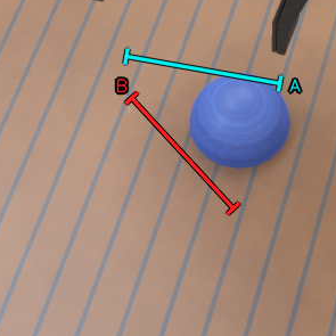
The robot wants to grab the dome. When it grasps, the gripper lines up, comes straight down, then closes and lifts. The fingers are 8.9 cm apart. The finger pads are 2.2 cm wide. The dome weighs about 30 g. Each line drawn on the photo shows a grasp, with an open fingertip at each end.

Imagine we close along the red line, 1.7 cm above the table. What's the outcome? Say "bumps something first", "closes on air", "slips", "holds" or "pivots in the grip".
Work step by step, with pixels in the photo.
Open fingertips: (131, 98) and (233, 208)
Way in: clear.
Between the pads: nothing. They close 0.7 cm to the side of it.
Answer: closes on air
